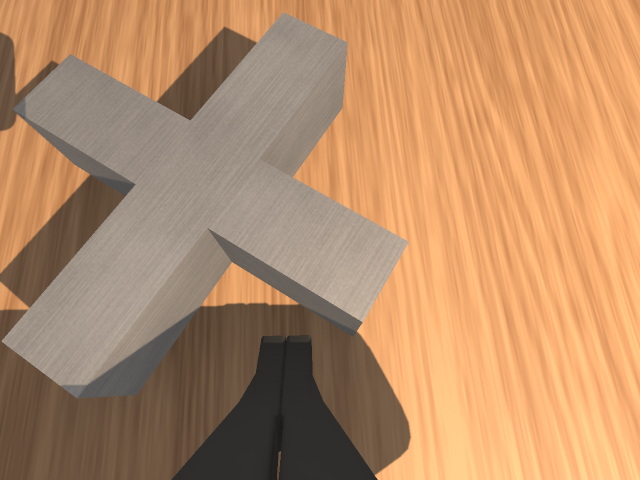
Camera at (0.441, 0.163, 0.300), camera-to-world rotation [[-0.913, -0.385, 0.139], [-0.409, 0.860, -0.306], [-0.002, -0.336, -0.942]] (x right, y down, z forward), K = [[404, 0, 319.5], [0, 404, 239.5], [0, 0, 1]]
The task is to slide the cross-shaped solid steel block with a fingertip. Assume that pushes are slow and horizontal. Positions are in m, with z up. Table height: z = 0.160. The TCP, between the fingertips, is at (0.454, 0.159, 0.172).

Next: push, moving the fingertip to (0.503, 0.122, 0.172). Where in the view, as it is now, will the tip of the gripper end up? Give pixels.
(209, 193)

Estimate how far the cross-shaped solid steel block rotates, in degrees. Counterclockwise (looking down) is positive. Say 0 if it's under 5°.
0
